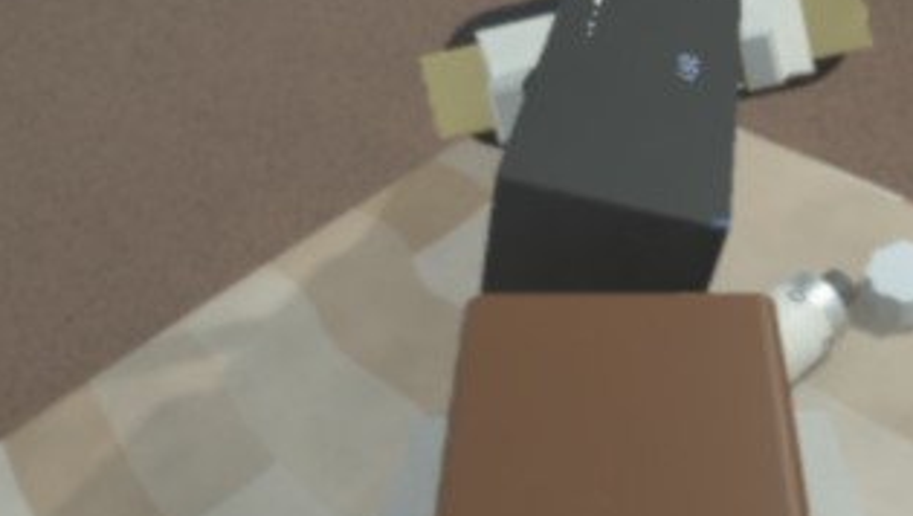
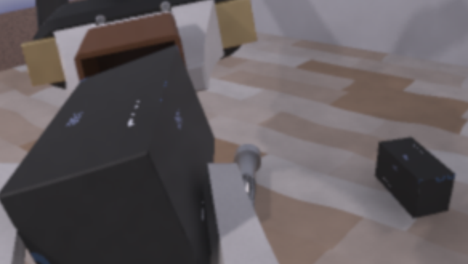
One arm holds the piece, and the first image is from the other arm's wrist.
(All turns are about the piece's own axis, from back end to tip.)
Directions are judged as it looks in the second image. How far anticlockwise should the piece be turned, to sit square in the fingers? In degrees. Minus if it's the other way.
-24
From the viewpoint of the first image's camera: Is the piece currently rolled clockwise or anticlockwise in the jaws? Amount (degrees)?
24 degrees clockwise
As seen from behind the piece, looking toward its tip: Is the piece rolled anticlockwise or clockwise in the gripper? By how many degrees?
24 degrees anticlockwise
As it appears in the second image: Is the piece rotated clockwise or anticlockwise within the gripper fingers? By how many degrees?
24 degrees anticlockwise
